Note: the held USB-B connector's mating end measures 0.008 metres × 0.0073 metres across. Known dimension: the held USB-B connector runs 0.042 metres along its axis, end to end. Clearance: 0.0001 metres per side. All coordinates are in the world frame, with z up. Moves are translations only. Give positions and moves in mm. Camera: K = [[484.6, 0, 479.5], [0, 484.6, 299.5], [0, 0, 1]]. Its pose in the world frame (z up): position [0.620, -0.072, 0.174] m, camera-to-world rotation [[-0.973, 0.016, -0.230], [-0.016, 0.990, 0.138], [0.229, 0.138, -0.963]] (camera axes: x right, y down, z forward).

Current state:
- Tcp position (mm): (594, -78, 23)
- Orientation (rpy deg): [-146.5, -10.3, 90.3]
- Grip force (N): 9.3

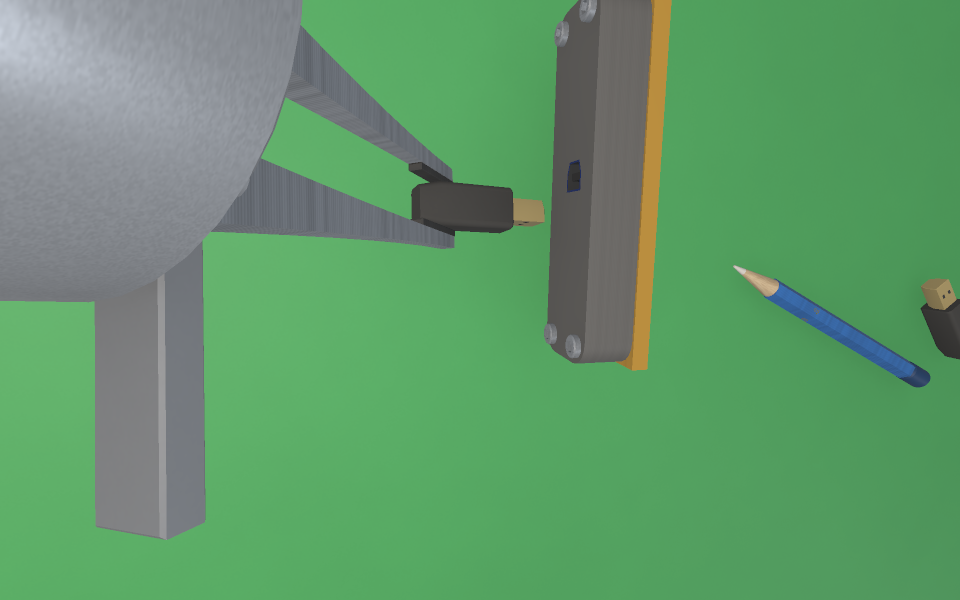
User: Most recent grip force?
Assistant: 9.3 N
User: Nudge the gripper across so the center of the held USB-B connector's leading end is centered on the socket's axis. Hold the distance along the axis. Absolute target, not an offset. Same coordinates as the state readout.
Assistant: (594, -88, 42)
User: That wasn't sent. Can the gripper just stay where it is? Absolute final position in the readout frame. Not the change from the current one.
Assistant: (594, -78, 23)
